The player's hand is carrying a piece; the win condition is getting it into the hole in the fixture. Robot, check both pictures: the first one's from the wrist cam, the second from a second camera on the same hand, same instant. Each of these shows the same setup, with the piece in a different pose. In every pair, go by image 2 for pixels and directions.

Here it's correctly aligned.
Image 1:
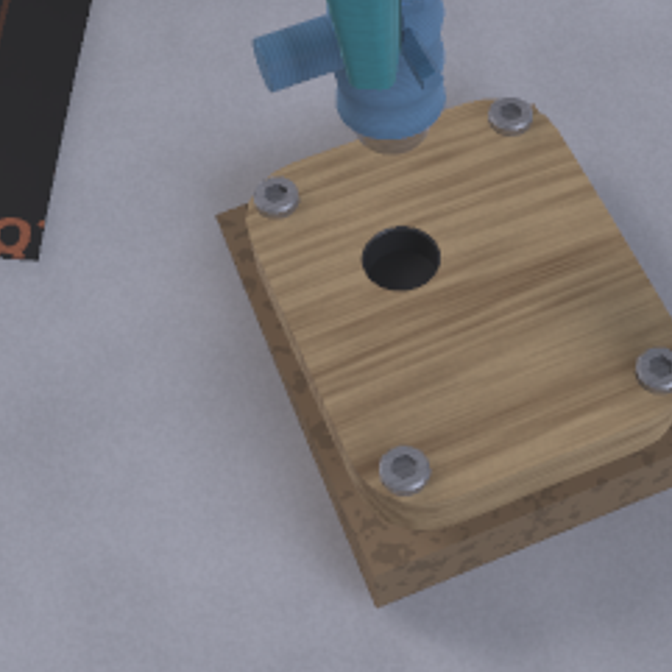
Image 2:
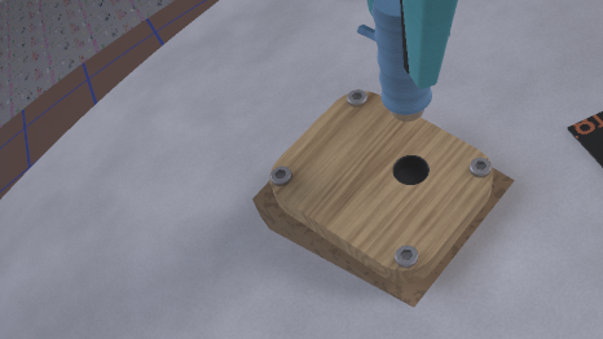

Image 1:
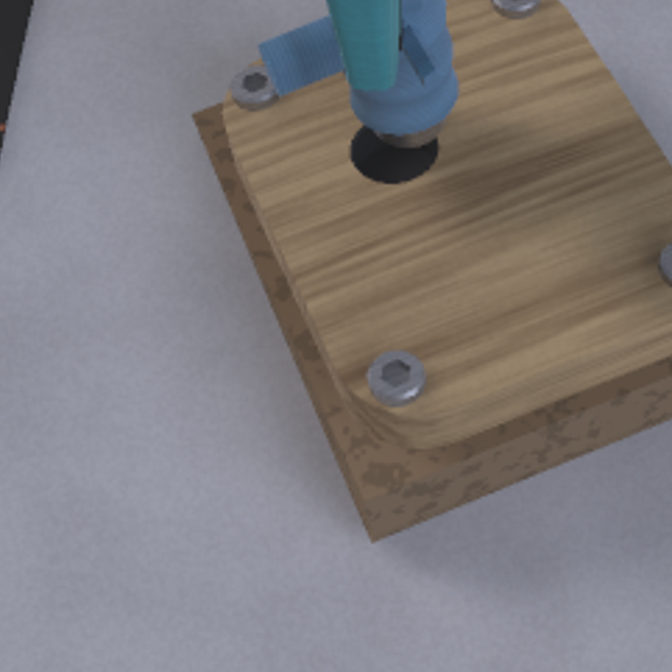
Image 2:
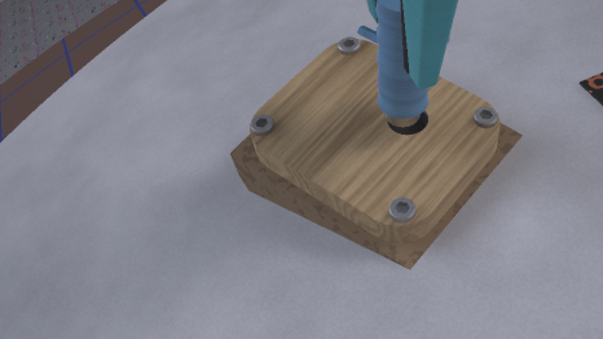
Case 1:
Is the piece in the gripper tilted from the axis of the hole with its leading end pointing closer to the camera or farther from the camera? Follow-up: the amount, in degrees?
3° closer
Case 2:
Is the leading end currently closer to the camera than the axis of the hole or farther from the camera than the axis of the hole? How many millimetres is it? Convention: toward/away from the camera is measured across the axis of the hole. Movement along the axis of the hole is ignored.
2.0 mm closer
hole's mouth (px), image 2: [407, 119]
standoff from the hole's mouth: 4.0 mm

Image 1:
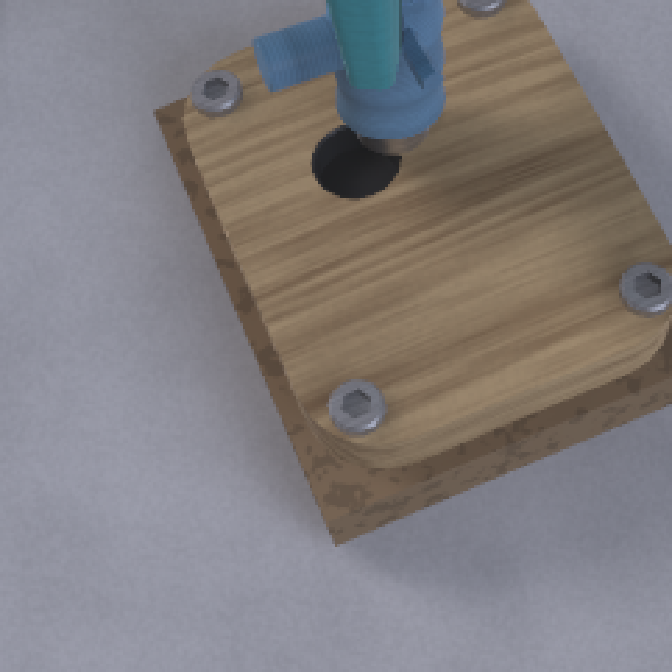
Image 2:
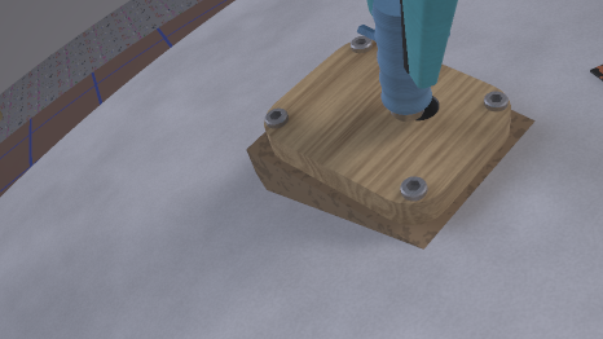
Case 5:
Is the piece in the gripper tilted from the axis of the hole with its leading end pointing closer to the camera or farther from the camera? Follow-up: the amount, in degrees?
7° farther
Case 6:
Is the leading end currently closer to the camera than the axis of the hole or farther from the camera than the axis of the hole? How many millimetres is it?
4.1 mm closer
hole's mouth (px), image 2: [419, 106]
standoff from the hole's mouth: 3.4 mm

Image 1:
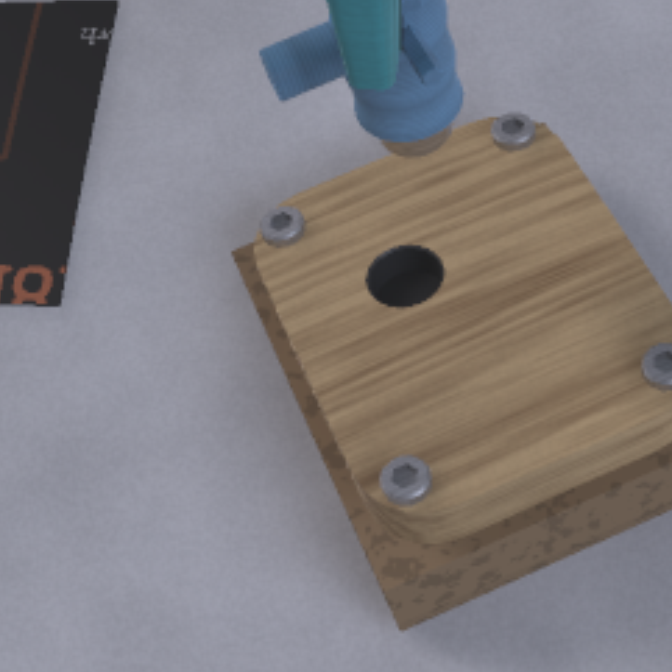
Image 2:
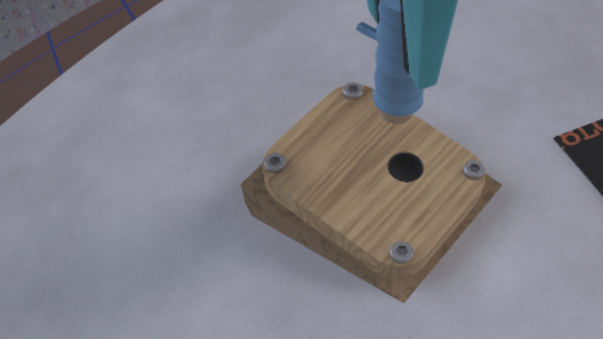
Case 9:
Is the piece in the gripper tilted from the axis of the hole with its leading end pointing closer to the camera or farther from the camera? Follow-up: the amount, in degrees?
2° closer
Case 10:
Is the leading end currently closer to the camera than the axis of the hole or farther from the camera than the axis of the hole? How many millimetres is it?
3.0 mm closer
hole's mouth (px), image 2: [405, 166]
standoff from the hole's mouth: 28.3 mm

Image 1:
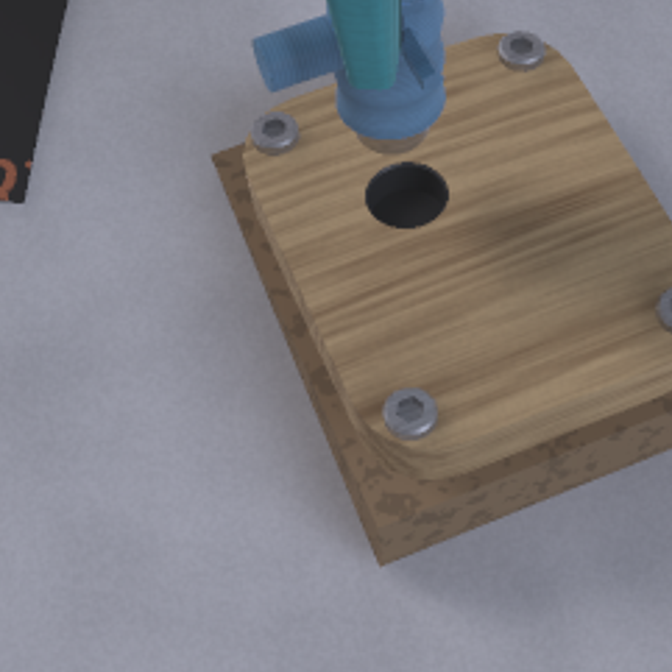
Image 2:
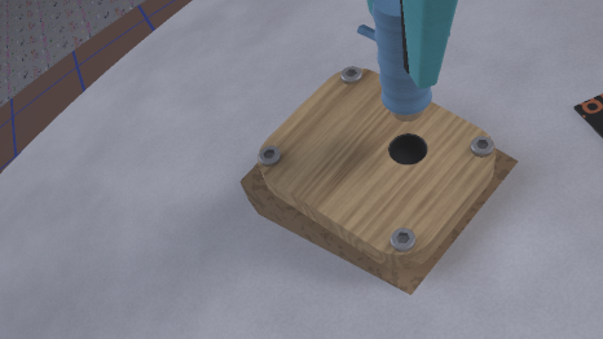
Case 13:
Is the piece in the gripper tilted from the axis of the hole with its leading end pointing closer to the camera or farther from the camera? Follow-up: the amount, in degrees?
0°
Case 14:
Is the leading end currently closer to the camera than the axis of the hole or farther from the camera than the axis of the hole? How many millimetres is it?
1.6 mm farther
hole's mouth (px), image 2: [408, 149]
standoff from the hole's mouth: 15.1 mm
